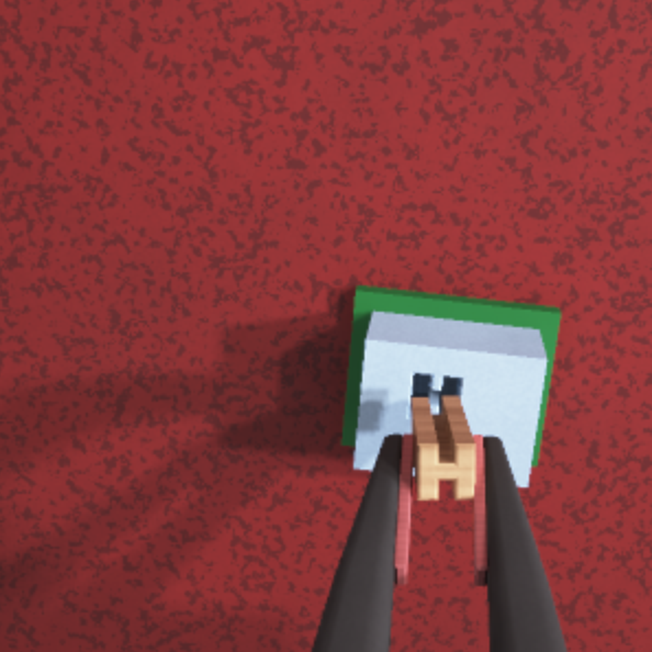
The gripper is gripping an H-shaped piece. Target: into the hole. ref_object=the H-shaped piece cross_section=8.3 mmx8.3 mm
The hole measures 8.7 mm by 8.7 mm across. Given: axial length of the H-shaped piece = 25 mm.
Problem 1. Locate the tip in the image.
[435, 419]
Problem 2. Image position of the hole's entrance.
[434, 398]
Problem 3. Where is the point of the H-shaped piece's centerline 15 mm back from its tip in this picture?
[441, 449]
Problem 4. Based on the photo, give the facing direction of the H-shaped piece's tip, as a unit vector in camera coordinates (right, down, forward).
[-0.07, -0.07, 1.00]
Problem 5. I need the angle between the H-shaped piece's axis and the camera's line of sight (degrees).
18
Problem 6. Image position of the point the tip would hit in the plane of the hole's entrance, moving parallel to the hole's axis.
[435, 398]
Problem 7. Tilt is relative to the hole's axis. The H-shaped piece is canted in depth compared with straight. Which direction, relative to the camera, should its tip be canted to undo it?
Toward the camera
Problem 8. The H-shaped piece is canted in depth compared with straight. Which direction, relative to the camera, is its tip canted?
Away from the camera
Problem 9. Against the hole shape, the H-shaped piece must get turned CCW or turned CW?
CW
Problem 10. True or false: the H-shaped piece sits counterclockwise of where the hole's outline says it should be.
True.
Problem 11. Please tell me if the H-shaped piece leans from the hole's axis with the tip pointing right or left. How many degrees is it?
4° left
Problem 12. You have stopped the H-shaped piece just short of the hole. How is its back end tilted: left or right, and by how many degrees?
Right, 4°
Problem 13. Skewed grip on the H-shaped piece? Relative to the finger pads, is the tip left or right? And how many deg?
5° left
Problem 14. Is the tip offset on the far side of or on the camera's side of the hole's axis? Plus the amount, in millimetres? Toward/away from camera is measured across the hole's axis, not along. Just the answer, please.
0.0 mm
